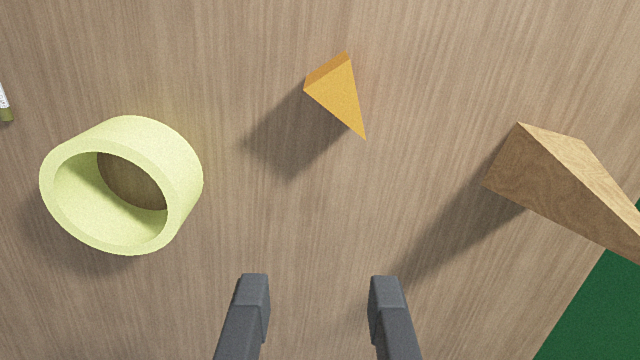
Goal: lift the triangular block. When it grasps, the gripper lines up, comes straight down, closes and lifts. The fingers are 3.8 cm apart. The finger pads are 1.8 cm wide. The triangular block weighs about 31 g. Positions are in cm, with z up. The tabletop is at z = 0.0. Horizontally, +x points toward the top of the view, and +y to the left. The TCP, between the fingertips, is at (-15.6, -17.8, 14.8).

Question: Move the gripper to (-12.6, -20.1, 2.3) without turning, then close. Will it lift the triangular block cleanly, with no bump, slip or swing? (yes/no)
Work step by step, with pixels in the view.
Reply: Open fingertips: (327, 118) and (383, 119)
Their height above the table: 2.3 cm
Way in: clear.
The fingers overlap it by 2.2 cm from their tips.
Width at the pads: 1.8 cm
Once gripped, the pads press on it about 20° from head-on.
Weight: about 31 g
Center of mass: (338, 89), 2.1 cm horizontally from the middle of where it's gripped
The pads can hold that.
Answer: yes
